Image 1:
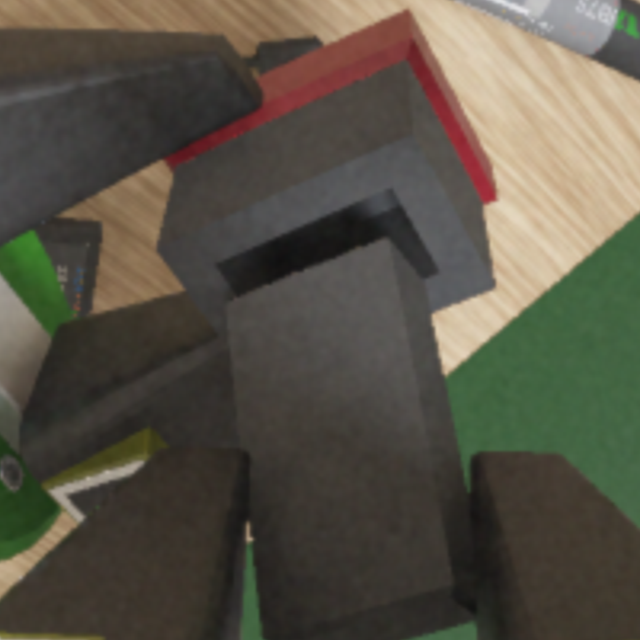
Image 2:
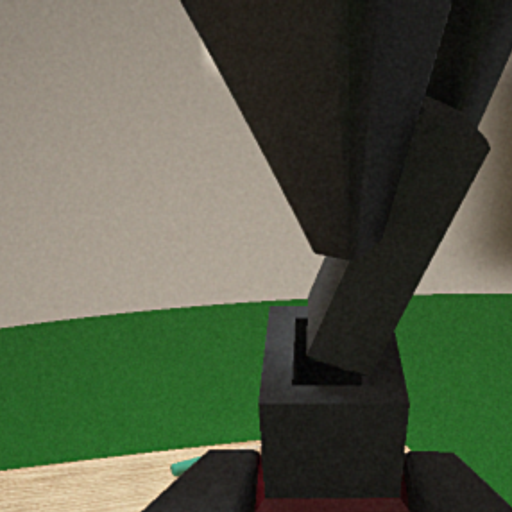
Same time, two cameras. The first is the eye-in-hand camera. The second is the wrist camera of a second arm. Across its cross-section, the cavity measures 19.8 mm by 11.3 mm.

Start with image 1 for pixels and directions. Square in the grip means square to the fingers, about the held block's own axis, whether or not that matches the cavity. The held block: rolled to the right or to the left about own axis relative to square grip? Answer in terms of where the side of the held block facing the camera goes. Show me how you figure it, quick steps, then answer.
Across its tip, its midline runs from [254, 314] to [399, 257]
Square in the fingers, that would run from [243, 296] to [405, 277]
So it's rolled about 26° to the left
=> left
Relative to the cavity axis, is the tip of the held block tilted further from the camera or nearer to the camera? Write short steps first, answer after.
If it were straight, the held block would be seen about 36° from end-on
It's seen about 55° from end-on
Its back end leans 55 - 36 = 19° further from the camera, so its tip points nearer to the camera
=> nearer
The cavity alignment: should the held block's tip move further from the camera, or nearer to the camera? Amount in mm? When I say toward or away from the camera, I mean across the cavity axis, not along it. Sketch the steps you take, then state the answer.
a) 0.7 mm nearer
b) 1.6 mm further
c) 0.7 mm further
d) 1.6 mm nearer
Image 1: tip at [325, 286], cavity at [327, 268]
Image 2: tip at [335, 336], cavity at [331, 348]
Let g be the gap along the axis, d the offset away from image 1's camera, and s the offset to the right in image 1
s ≈ -0.2 mm
In image 1 it looks 1.9 mm out along the axis: 0.57 g + 0.82 d = 1.9
In image 2 it looks 1.7 mm out along the axis: 0.86 g - 0.24 d + 0.45 s = 1.7
Solving: g = 2.3 mm, d = 0.7 mm
=> a
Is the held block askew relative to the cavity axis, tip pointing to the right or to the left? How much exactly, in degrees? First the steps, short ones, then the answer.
Tip at [325, 286]
30 mm back along its center line: [368, 566]
If it were straight, that would be at [317, 504]
The difference has a component of 55.6 px to the right
At about 11.85 px/mm, that's 55.6 / 11.85 = 4.7 mm
Its back end leans asin(4.7 / 30) = 9° that way, so its tip points to the left
=> 9° left
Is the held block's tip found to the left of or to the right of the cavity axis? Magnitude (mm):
0.2 mm left
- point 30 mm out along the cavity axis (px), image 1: [320, 478]
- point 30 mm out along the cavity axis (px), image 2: [334, 150]
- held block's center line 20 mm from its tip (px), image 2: [392, 218]
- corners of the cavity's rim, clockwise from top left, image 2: [295, 317], [365, 317], [374, 385], [291, 385]
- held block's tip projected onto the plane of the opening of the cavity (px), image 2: [335, 350]
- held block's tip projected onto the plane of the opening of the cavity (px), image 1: [325, 273]
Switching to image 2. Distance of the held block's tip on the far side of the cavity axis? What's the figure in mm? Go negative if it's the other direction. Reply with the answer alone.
-0.5
